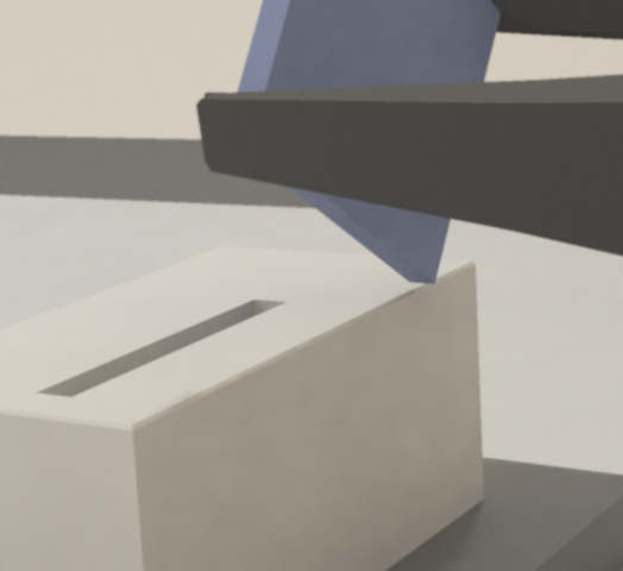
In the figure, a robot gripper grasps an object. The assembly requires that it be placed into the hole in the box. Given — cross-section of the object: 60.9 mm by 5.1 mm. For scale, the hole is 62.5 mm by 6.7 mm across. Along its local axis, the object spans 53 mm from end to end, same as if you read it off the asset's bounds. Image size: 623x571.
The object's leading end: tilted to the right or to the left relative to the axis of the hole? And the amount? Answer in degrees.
18 deg left
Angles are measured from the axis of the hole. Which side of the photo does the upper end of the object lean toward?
The right.
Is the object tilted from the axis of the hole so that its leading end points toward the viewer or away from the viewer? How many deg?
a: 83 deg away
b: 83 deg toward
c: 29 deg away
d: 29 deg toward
d
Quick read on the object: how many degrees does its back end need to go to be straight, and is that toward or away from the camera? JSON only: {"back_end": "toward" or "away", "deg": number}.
{"back_end": "toward", "deg": 29}
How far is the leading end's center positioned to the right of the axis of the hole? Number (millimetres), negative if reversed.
28.0
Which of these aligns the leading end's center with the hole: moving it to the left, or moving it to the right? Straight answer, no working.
Left
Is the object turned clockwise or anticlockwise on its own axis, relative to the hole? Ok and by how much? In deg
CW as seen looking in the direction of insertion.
4 deg clockwise
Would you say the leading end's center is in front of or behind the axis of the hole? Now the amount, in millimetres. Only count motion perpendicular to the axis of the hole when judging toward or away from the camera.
7.7 mm behind
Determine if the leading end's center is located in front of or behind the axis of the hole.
Behind
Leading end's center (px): (337, 216)
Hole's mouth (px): (170, 343)
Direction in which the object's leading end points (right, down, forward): [-0.26, 0.93, -0.25]
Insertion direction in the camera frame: [0.07, 0.97, 0.21]
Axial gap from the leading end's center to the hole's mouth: 17.7 mm
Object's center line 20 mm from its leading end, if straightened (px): (330, 93)
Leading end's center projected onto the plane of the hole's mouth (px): (342, 322)
